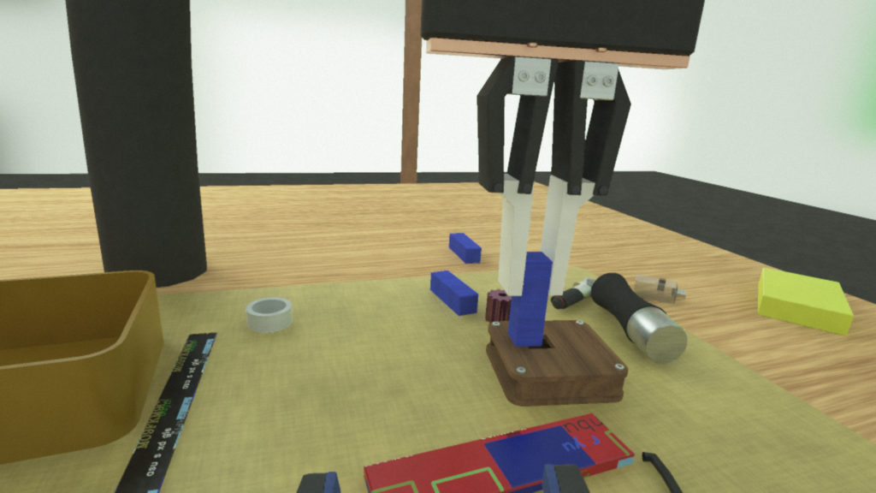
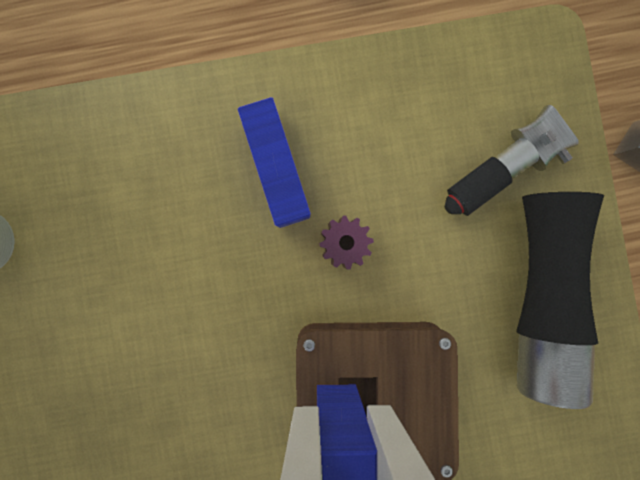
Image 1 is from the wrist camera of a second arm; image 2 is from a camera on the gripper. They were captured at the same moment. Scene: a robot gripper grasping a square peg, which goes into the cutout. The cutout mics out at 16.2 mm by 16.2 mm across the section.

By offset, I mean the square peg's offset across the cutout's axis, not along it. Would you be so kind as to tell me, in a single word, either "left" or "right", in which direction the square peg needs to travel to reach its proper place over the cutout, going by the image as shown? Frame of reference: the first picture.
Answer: right
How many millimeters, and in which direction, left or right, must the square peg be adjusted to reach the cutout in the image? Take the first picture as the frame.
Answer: 8 mm, right
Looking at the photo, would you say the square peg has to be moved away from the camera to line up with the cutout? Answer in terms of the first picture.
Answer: Yes
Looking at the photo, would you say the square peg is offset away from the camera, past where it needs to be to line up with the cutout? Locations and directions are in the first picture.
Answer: No
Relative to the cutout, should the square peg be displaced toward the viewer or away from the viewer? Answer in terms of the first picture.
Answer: Away from the viewer
